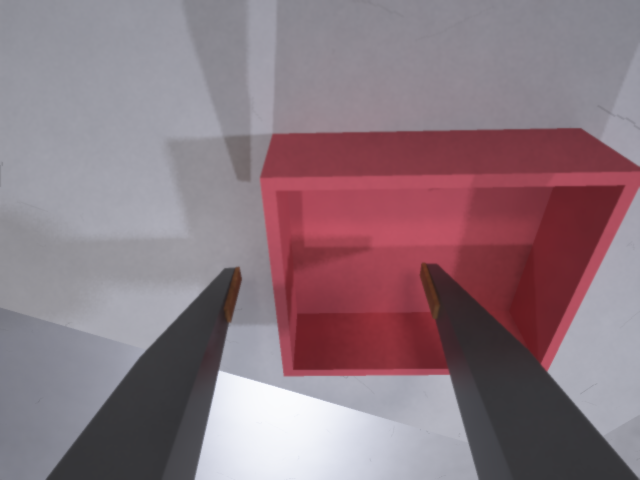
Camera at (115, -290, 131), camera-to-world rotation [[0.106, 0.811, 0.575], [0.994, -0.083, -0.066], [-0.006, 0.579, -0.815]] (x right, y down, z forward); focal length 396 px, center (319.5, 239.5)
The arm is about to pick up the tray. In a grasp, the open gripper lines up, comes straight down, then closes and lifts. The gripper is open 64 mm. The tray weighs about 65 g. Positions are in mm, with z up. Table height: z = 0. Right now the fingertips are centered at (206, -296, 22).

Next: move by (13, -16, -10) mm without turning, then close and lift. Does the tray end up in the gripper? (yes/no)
yes

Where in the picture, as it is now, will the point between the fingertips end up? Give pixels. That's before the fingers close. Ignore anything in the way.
(293, 282)

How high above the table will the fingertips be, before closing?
12 mm

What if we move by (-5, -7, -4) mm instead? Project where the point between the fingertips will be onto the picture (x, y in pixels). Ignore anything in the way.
(310, 254)
